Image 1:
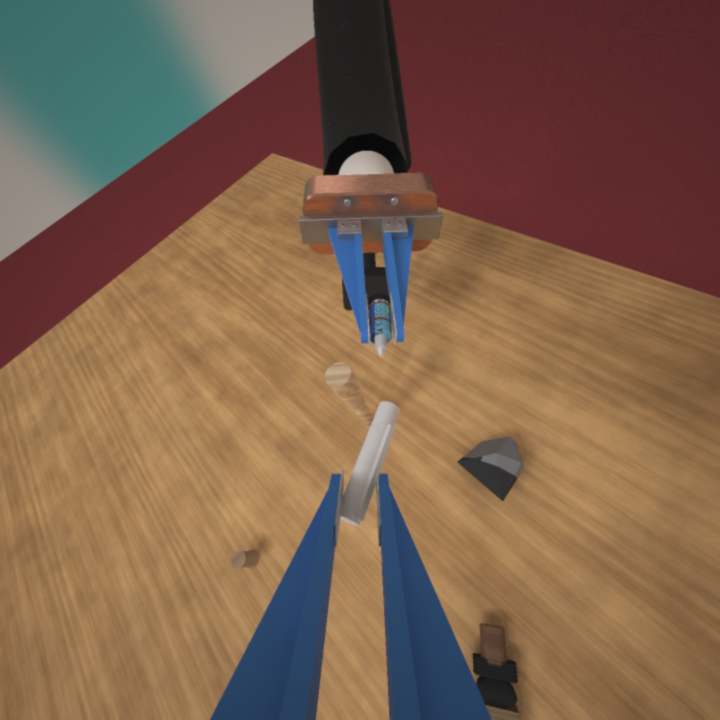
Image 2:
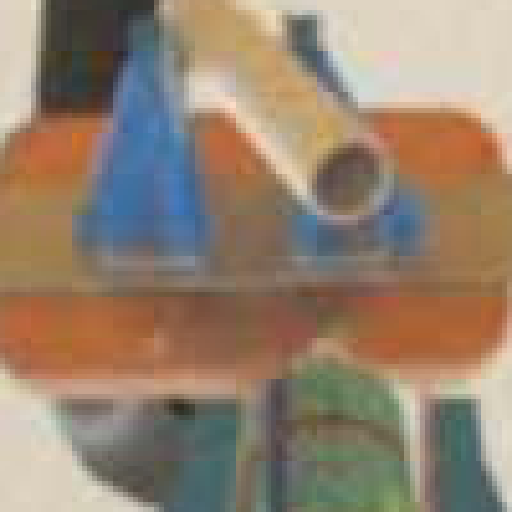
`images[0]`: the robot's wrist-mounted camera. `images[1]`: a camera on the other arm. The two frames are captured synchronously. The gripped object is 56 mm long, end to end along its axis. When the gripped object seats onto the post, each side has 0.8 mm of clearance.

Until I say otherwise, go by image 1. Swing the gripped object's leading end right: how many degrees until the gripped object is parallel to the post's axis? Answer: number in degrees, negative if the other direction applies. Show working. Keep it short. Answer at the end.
Leading end at (389, 406)
50 mm back along its center line: (352, 505)
If it were straight, that would be at (394, 513)
The difference has a component of 41.7 px left
At about 2.38 px/mm, that's 41.7 / 2.38 = 17.5 mm
Its back end leans asin(17.5 / 50) = 20° that way, so its leading end points right
Final answer: -20
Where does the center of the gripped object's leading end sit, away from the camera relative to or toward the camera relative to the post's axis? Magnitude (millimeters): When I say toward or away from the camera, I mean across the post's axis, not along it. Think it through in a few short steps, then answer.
Image 1: leading end at (389, 406), post at (381, 355)
Image 2: leading end at (349, 179), post at (323, 347)
Let g be the gap along the axis, d the offset away from image 1's camera, and s the offset to the right in image 1
s ≈ 3.5 mm
In image 1 it looks 25.9 mm out along the axis: 0.8 g + 0.6 d - 0.01 s = 25.9
In image 2 it looks 17.7 mm out along the axis: 0.52 g + 0.85 d - 0.09 s = 17.7
Solving: g = 30.5 mm, d = 2.5 mm
Final answer: away, 2.5 mm
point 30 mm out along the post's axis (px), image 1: (382, 403)
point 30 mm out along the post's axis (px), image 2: (316, 201)
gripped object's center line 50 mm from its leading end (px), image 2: (208, 26)
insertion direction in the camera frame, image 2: [0.05, 0.26, -0.96]
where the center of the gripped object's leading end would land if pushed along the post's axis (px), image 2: (362, 323)
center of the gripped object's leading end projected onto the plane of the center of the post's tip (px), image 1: (387, 358)
